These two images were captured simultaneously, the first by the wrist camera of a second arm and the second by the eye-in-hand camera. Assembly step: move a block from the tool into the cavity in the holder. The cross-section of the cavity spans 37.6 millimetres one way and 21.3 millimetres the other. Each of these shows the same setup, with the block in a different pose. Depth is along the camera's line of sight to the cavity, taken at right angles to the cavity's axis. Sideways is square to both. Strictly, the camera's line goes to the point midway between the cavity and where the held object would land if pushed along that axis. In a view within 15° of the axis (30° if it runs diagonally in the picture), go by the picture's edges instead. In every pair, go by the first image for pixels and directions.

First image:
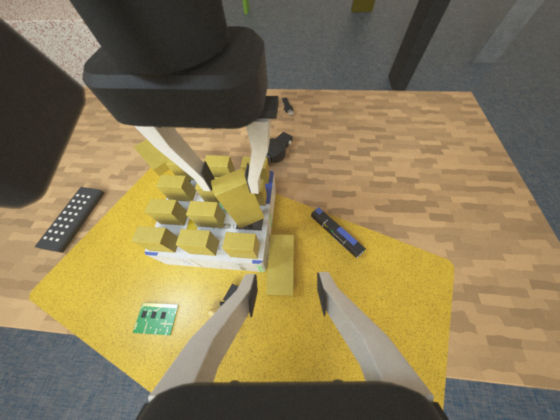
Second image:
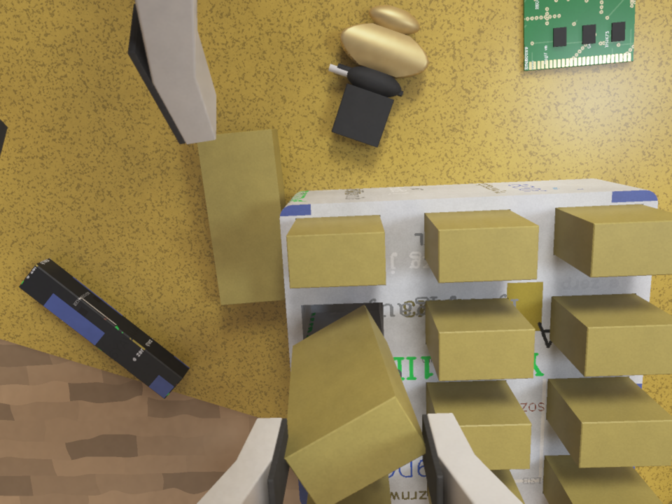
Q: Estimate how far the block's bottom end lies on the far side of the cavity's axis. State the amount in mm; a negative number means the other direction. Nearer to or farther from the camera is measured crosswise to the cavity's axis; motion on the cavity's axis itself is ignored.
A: 3.7

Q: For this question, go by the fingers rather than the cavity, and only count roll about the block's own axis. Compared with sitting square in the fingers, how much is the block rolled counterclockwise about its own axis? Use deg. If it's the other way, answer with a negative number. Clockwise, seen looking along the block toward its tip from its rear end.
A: 27.7

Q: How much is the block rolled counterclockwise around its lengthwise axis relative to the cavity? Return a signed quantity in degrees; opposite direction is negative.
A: 27.7

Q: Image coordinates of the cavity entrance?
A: [249, 223]

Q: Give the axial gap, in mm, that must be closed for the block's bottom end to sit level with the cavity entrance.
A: 9.5 mm

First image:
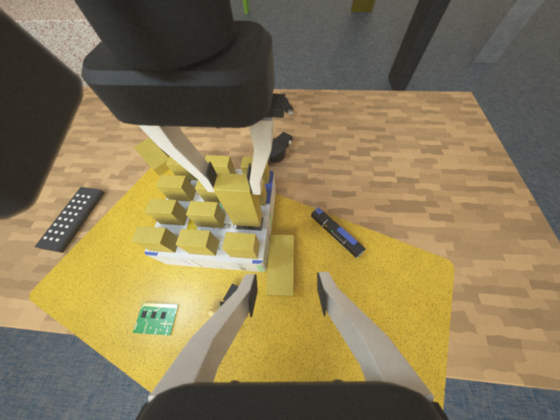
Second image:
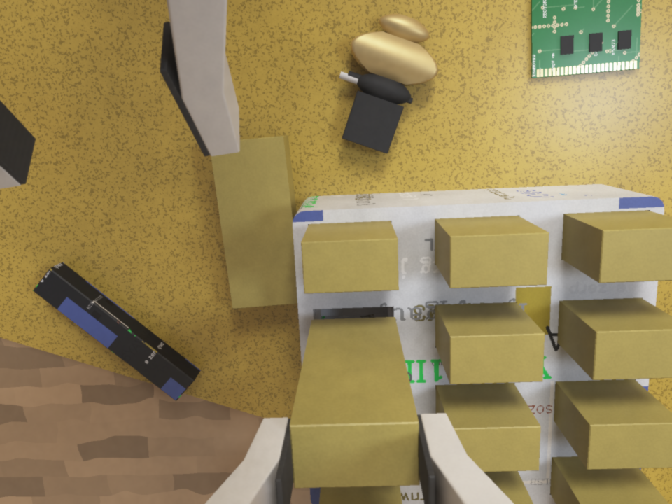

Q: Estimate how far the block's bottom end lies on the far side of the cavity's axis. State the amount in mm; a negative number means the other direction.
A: 0.0

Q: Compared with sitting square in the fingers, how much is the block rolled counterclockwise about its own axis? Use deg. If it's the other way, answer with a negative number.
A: 0.0

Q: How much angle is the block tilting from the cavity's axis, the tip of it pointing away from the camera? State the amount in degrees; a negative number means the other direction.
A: 0.0

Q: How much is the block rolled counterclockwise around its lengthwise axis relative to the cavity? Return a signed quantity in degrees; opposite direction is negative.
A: 0.0

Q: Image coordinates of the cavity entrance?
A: [249, 223]

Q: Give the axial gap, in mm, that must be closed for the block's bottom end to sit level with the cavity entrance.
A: 12.8 mm

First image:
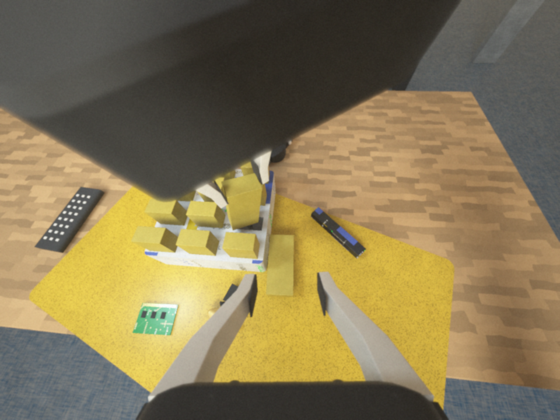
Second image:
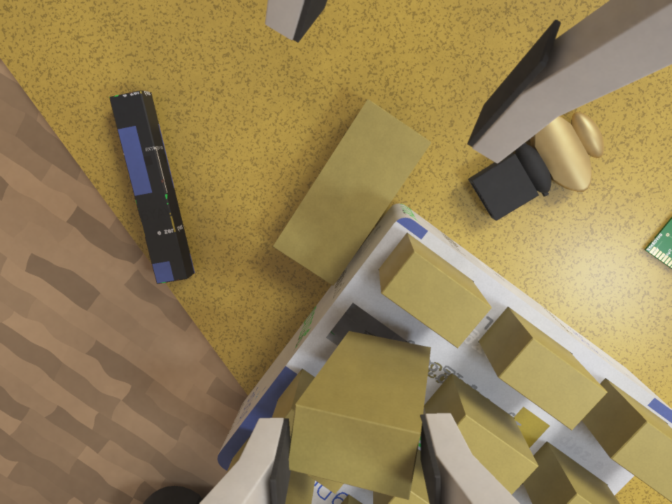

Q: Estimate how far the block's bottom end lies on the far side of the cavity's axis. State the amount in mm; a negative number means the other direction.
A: 3.7

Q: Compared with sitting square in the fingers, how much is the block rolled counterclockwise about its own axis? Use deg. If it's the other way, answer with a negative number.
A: -10.7

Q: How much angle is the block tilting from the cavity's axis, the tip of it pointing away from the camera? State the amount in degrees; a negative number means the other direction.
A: 4.9

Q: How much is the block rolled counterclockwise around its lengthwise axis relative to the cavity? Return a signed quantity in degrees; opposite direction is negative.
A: 28.4

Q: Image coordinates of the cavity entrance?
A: [249, 223]

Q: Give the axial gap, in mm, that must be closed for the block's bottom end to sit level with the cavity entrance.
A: 9.5 mm
